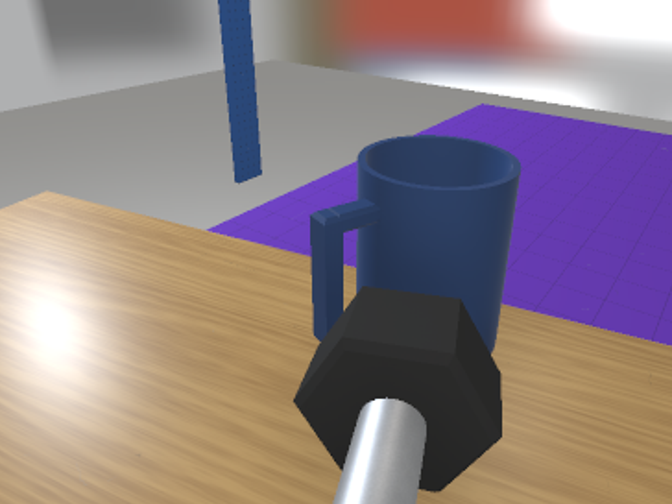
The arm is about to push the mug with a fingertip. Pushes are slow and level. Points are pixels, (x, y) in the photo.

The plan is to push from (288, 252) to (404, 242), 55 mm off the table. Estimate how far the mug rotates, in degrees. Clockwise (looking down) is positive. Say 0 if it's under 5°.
0

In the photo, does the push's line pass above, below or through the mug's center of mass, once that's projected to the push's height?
Through it

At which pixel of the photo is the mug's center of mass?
(420, 264)

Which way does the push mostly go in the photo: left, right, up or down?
right
